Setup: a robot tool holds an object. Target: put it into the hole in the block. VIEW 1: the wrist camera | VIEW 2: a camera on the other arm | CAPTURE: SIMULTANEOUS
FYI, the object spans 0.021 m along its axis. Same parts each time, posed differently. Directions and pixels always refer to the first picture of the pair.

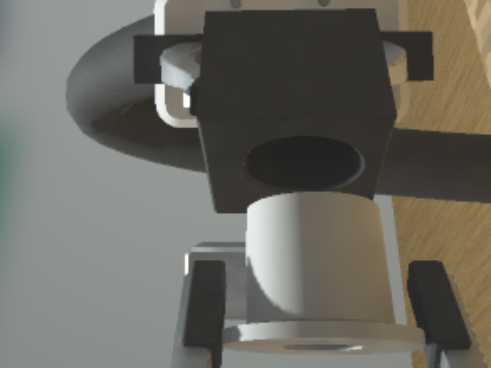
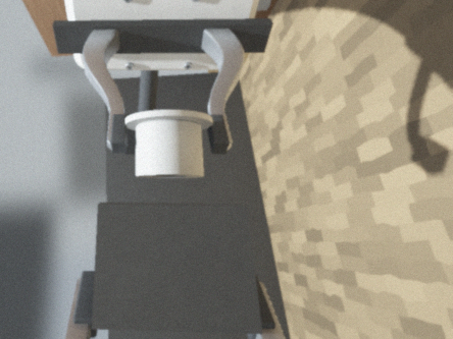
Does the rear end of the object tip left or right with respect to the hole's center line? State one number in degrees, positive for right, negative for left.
-0.4
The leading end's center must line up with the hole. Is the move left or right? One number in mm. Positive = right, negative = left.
-1.4
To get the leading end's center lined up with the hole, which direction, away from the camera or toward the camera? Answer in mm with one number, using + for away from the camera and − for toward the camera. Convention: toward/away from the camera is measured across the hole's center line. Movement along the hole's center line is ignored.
8.6
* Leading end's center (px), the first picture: (312, 211)

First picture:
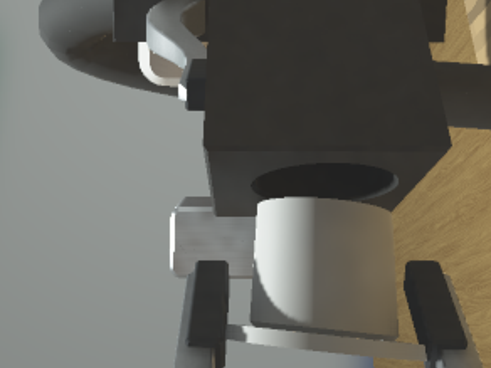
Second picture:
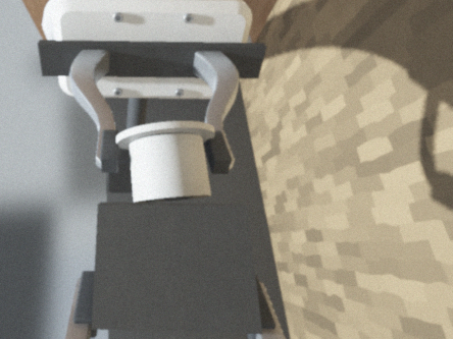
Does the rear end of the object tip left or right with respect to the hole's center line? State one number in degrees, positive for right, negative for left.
-5.5
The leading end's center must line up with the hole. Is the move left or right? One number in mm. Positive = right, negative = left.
0.4
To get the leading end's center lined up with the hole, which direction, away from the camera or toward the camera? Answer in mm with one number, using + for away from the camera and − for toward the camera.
-4.5
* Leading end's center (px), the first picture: (323, 211)
